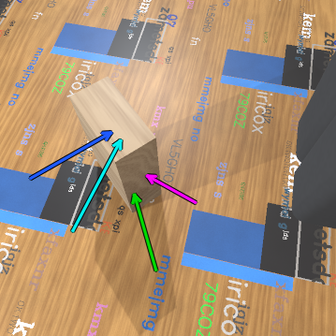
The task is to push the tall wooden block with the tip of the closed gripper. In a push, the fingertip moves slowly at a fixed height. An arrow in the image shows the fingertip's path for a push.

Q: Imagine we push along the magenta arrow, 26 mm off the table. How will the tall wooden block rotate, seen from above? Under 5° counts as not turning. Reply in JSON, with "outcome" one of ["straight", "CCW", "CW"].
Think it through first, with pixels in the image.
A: The push goes from (195, 202) to (147, 175).
In the image, it goes mostly left.
The center of mass is at (121, 151). Projected to the push's height, it's at (124, 162).
The push's line passes through the center of mass.
Pushing left, through the center of mass, slides it with almost no turn.
Answer: {"outcome": "straight"}
